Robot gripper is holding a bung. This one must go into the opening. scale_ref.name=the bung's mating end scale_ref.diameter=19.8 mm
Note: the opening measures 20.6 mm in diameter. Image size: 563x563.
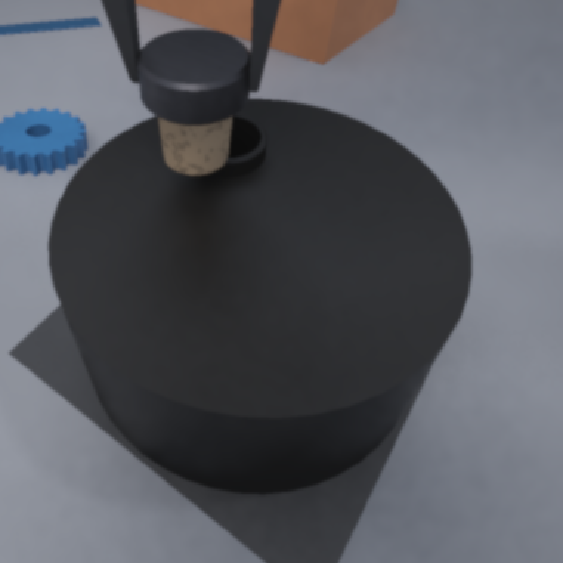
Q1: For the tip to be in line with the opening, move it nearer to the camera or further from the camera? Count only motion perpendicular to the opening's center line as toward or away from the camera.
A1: further
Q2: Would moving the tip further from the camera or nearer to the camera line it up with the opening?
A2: further
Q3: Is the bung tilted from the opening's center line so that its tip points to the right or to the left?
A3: left
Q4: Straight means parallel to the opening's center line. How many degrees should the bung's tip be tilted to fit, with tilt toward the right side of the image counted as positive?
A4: 2°
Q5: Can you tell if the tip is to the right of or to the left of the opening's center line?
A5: left
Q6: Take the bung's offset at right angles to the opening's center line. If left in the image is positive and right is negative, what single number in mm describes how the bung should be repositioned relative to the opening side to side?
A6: -9.2 mm
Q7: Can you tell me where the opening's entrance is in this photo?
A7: [227, 136]
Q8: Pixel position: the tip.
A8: [195, 153]
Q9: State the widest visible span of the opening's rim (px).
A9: 68 px
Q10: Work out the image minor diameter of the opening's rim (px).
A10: 42 px
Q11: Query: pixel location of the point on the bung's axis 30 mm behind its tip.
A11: [194, 56]
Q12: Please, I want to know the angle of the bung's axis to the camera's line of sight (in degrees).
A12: 50°
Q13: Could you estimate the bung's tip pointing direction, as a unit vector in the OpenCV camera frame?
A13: [0.00, 0.68, 0.73]
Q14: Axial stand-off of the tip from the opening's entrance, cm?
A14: 0.35 cm
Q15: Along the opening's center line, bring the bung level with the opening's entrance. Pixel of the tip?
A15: [196, 162]
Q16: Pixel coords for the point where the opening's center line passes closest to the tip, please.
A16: [227, 126]
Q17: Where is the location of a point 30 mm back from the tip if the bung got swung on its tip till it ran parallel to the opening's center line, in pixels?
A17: [191, 57]
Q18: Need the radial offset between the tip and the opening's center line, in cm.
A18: 1.51 cm
